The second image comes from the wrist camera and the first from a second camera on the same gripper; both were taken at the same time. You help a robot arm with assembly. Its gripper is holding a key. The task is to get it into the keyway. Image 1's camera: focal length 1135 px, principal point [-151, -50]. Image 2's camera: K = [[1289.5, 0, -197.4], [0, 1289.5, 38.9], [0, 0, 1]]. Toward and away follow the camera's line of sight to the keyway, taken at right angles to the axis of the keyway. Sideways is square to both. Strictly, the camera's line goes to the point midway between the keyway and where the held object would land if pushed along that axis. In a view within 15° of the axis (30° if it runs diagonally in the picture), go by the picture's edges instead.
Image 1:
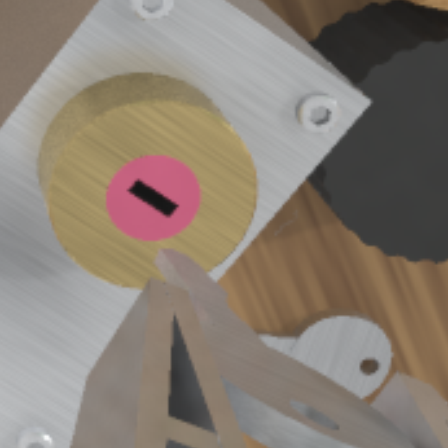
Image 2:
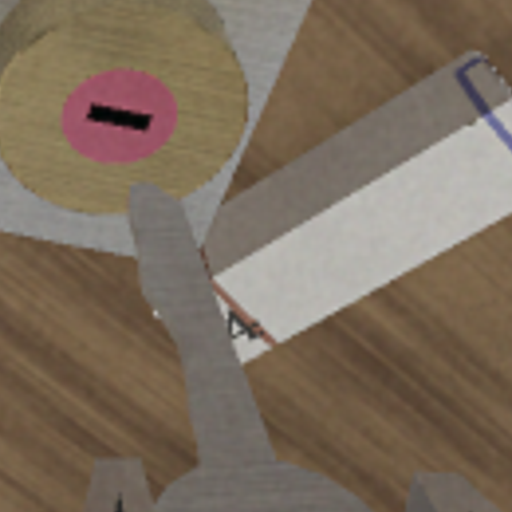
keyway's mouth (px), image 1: [153, 198]
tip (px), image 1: [177, 259]
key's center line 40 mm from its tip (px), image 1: [279, 394]
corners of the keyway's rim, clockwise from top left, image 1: [137, 178], [179, 205], [168, 217], [127, 190]
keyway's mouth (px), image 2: [119, 117]
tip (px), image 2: [139, 188]
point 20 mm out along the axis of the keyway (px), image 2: [147, 233]
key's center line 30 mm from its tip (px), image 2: [232, 462]
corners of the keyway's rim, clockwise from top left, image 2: [91, 103], [153, 115], [146, 131], [85, 119]
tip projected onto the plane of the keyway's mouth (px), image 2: [120, 110]
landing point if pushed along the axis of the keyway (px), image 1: [149, 204]
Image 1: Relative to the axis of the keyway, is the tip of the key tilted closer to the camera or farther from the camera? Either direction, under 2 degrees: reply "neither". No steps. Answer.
farther
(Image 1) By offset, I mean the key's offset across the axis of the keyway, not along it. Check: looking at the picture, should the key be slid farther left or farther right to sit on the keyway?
Farther right
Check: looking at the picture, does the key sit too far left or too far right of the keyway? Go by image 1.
Too far left
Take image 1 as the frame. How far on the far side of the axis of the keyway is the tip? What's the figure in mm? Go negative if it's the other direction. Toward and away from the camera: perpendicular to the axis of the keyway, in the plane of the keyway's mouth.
1
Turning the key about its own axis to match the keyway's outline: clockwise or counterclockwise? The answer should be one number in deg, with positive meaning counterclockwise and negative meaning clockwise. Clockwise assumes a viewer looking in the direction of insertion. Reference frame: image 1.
-12
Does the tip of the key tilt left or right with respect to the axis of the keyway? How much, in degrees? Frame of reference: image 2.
left, 4 degrees
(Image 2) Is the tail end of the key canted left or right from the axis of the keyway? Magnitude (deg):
right, 4 degrees
